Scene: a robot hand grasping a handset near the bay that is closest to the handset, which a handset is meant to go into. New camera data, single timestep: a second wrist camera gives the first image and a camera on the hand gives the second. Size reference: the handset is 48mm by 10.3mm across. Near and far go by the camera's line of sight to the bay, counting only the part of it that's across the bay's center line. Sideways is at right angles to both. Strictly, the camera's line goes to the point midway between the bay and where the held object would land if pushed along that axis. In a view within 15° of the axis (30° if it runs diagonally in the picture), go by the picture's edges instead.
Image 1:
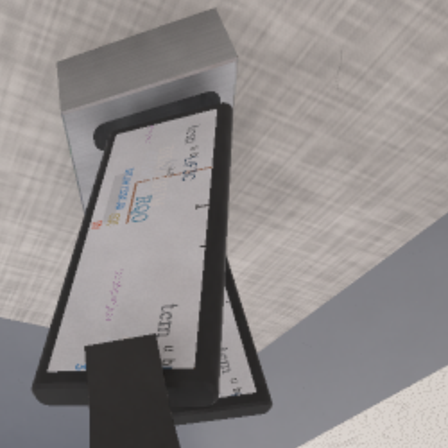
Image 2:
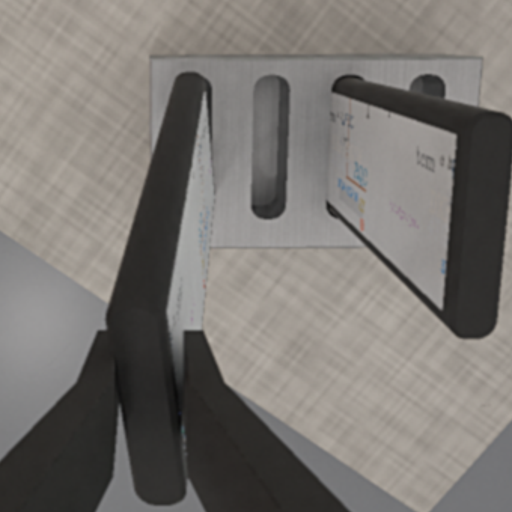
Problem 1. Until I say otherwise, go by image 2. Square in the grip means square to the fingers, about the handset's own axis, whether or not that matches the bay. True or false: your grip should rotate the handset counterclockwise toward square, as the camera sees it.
False

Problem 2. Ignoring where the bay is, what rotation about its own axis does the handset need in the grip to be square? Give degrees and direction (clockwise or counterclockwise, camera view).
7° clockwise

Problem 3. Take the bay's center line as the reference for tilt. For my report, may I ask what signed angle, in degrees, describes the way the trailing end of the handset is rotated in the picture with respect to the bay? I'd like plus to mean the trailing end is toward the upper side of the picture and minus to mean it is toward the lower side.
-14°

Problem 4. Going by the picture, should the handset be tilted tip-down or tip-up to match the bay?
tip-down

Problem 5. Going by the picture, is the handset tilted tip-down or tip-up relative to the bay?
tip-up

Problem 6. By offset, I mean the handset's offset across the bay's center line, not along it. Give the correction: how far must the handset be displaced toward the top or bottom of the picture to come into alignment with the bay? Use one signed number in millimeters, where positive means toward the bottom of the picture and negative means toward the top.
+4.1 mm

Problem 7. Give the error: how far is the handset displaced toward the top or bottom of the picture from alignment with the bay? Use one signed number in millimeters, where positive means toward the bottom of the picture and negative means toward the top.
-4.1 mm

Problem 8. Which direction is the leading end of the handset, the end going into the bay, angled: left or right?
right

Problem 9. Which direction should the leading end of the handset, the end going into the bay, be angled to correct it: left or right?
left

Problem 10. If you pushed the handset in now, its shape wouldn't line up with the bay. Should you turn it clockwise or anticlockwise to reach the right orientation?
Turn it clockwise.

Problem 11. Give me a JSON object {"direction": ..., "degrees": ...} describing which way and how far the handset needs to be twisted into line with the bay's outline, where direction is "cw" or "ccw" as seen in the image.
{"direction": "cw", "degrees": 6}

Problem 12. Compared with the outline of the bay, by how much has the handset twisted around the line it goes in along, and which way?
Anticlockwise, 6°.
